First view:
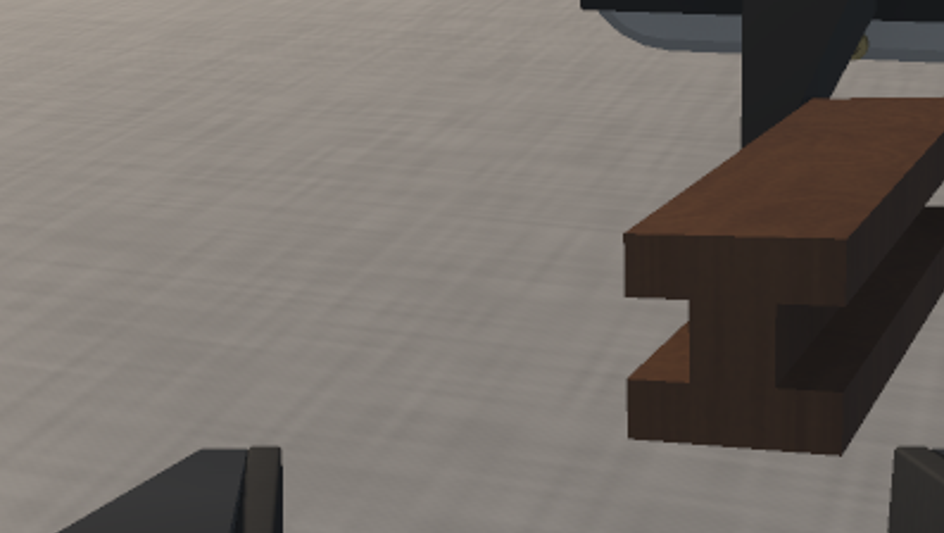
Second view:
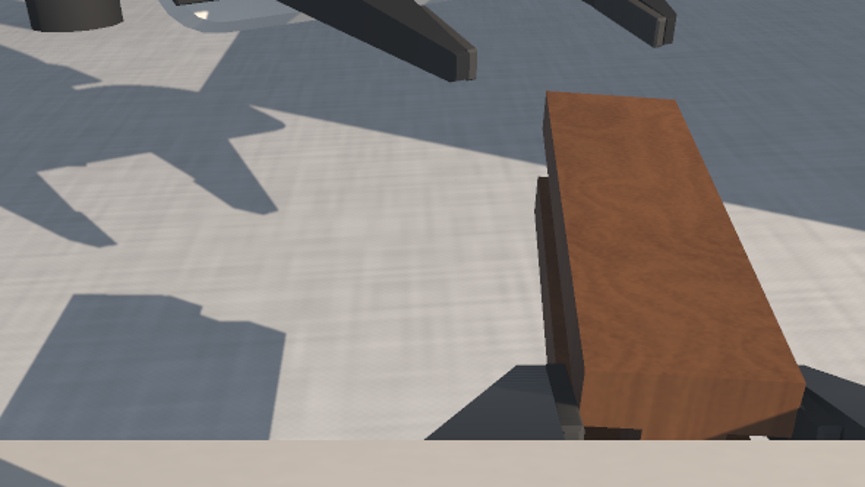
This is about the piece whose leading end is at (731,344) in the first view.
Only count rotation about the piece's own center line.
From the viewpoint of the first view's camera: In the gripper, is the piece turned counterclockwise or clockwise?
counterclockwise
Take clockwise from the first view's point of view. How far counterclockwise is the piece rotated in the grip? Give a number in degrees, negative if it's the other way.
4
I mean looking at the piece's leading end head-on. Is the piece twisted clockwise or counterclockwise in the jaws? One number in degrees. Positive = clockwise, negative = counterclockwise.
-4
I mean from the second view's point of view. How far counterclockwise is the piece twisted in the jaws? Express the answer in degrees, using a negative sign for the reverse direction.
-4
